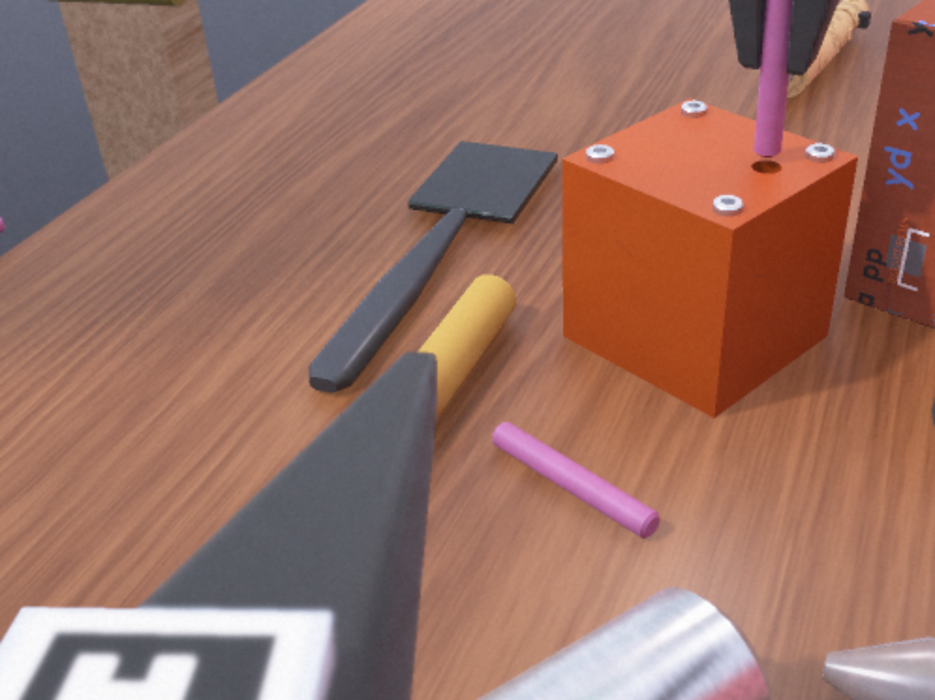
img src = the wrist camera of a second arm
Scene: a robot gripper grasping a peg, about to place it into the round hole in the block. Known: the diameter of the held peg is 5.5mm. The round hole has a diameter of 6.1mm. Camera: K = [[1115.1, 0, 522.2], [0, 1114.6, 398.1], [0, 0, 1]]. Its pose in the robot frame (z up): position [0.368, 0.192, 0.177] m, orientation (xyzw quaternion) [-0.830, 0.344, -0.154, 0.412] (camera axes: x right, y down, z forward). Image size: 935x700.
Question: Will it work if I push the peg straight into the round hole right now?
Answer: Not yet. Swing the peg's top 4° away from the camera, pivoting on its tip. Move the peg 3 mm towards the camera. Then guide it straight in.

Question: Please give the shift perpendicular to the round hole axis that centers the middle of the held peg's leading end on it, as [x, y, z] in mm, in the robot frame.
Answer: [-2.7, -2.0, 0.0]

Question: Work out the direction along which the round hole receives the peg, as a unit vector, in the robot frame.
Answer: [0.00, 0.00, -1.00]

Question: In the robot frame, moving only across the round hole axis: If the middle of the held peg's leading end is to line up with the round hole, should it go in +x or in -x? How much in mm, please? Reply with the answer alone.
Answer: -x, 3 mm

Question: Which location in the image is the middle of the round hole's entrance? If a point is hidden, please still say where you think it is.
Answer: (766, 166)

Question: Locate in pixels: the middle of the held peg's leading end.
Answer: (767, 152)

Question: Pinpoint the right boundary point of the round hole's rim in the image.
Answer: (782, 168)

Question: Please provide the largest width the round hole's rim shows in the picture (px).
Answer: 31 px

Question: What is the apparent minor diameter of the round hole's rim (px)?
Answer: 13 px

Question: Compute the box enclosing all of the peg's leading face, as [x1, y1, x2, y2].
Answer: [756, 147, 777, 157]

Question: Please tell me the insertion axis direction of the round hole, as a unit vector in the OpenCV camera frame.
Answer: [0.03, 0.79, 0.61]

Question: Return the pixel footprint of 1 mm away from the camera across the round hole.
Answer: 2.2

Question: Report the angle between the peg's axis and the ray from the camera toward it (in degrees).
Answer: 61°

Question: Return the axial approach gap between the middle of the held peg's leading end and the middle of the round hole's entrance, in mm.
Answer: 2 mm

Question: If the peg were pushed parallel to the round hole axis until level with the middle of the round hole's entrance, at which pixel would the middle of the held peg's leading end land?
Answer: (766, 159)

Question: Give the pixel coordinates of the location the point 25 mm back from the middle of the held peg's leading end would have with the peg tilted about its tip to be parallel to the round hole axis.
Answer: (781, 28)

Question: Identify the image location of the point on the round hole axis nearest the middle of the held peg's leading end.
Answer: (767, 159)
